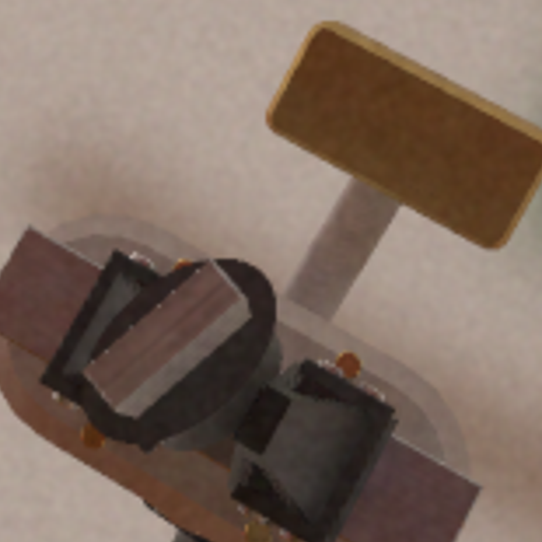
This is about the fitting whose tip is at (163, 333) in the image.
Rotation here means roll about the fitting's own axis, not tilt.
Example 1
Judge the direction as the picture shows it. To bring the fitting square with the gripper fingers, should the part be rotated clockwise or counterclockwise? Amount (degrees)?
19.7° counterclockwise
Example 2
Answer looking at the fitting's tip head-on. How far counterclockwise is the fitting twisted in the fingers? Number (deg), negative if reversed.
-19.7
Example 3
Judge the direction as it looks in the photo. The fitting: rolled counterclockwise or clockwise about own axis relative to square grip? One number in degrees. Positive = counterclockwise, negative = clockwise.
-19.7
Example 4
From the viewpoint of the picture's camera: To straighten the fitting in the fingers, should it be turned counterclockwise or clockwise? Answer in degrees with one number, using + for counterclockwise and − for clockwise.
19.7
